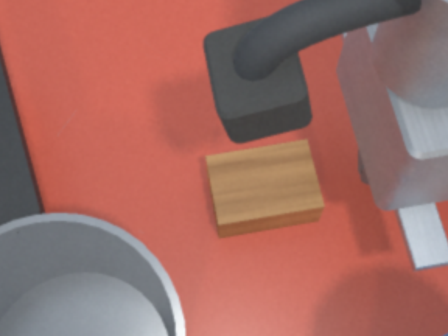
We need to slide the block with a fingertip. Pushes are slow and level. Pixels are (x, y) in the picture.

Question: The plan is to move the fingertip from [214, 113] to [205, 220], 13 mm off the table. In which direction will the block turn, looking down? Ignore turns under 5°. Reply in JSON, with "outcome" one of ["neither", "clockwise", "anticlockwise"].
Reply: {"outcome": "anticlockwise"}
